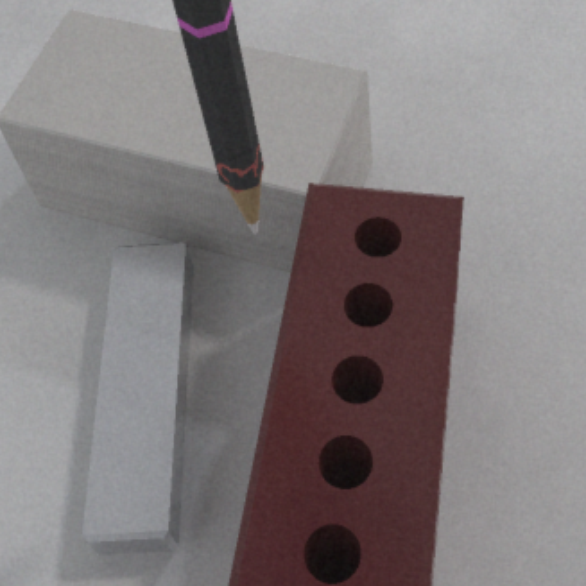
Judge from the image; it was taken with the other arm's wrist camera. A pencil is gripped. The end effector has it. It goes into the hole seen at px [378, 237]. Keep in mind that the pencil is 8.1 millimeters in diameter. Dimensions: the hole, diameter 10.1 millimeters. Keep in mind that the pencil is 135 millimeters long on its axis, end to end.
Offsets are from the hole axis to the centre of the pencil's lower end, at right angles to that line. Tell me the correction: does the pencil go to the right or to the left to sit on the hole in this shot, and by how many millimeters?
To the right, 24.2 millimeters

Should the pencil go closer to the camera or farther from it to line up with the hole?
Farther

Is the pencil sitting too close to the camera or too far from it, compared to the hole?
Too close

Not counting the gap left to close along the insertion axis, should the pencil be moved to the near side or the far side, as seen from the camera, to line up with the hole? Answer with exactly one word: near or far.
far
